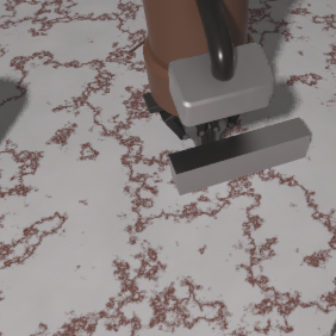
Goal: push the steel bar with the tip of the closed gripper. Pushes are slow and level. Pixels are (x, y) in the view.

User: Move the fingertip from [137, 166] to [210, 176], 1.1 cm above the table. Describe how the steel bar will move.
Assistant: It slides, and turns counterclockwise by about 20° (seen from above).
